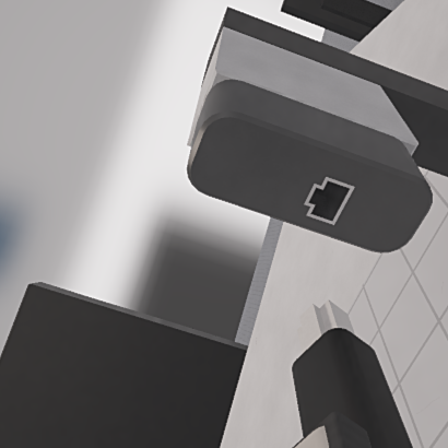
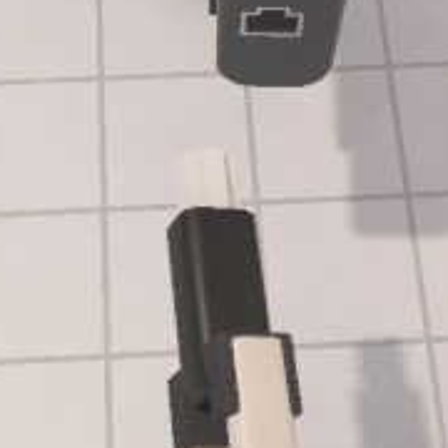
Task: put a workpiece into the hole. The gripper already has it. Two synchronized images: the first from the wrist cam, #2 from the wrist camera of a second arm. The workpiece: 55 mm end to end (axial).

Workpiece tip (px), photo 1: (322, 321)
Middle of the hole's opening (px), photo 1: (330, 201)
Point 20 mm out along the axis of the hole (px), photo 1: (339, 239)
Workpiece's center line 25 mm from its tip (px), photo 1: (342, 394)
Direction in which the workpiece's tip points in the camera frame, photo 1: [0.00, -0.34, 0.94]
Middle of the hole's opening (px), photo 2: (271, 24)
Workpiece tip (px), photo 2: (202, 159)
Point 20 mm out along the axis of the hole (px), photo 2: (272, 99)
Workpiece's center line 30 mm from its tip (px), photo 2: (217, 286)
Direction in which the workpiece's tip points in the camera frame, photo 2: [-0.11, -0.89, 0.43]
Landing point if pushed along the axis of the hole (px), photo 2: (205, 22)
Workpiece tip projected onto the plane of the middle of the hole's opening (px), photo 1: (308, 241)

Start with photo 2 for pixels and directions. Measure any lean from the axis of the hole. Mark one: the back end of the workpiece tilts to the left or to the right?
right

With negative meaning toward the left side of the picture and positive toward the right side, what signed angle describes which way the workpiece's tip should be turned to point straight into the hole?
+6.9°

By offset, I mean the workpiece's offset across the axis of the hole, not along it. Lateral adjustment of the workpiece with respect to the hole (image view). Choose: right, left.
Right

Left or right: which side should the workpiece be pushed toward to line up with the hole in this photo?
right

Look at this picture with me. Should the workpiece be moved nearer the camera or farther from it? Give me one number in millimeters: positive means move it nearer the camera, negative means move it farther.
-1 mm

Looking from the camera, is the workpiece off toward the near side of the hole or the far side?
Near side

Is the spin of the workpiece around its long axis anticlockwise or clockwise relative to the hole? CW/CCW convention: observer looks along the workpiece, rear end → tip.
Clockwise

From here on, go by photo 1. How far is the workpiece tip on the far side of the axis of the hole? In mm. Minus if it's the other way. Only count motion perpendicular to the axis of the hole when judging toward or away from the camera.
13

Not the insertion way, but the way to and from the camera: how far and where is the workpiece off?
13 mm too far from the camera
